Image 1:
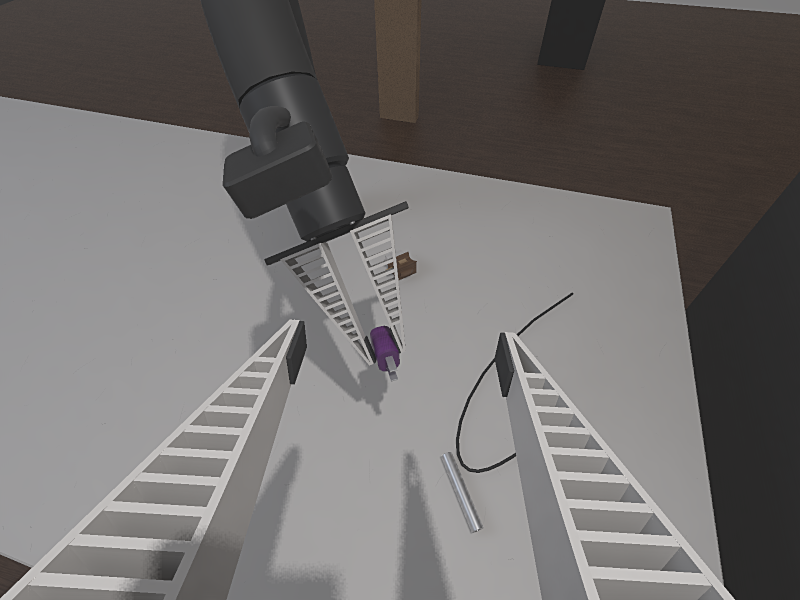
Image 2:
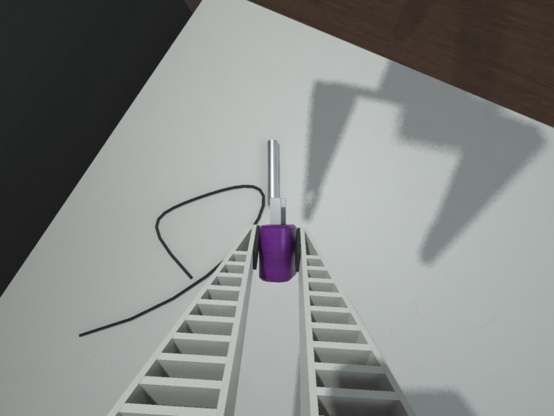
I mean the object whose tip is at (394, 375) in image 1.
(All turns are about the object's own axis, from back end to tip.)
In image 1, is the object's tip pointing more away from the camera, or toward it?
Toward

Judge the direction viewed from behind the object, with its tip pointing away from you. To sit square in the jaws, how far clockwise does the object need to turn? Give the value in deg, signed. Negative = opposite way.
15

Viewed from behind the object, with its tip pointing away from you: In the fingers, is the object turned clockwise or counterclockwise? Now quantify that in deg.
Counterclockwise, 15°
